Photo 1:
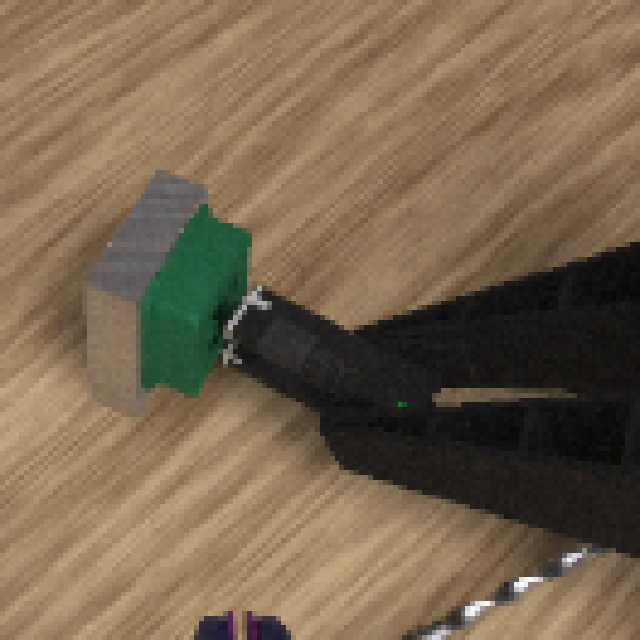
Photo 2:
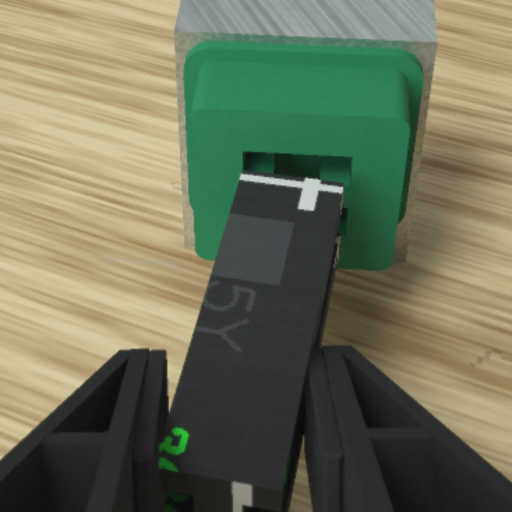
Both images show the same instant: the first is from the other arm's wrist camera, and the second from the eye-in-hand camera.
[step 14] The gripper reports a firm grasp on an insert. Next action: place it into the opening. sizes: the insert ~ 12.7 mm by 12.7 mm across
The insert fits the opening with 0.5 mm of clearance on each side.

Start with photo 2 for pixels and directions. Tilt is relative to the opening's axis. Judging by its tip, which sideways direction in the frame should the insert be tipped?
Left
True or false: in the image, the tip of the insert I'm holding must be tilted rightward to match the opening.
False
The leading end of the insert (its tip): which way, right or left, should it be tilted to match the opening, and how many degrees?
Left, 7.0°
